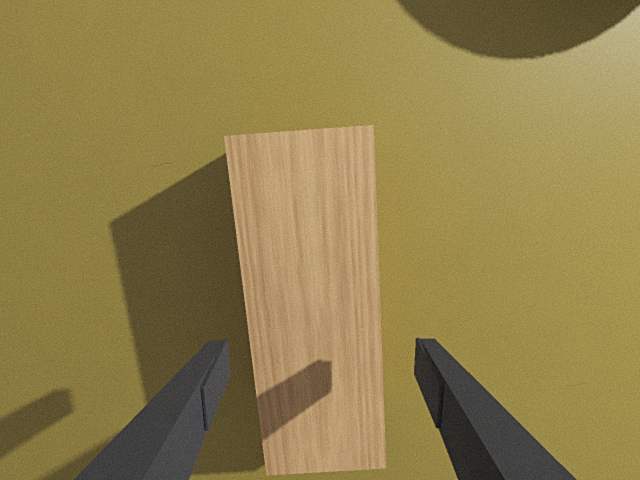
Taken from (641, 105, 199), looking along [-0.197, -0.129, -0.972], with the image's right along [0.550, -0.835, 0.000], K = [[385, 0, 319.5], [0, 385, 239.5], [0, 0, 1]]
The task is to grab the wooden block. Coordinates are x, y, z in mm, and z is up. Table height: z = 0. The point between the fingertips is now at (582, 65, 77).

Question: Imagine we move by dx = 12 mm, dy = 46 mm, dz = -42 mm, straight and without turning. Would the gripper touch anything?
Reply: Yes.
